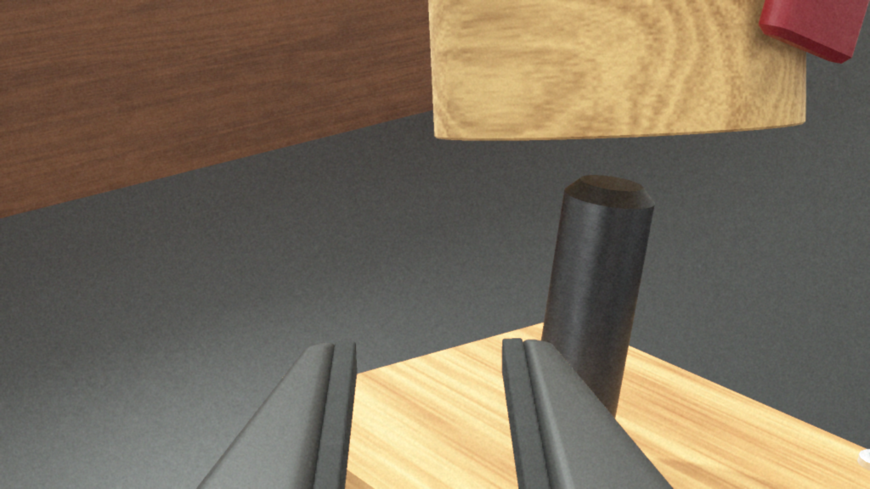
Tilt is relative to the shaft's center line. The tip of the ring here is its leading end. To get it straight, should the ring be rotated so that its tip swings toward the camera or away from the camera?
Away from the camera
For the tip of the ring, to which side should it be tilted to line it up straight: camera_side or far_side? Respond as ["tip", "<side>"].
["tip", "far_side"]
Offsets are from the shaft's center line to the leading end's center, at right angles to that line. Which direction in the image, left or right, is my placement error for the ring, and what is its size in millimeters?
Left, 1 mm
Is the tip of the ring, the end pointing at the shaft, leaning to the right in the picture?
Yes
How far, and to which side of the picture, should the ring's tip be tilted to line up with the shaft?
10.6° to the left
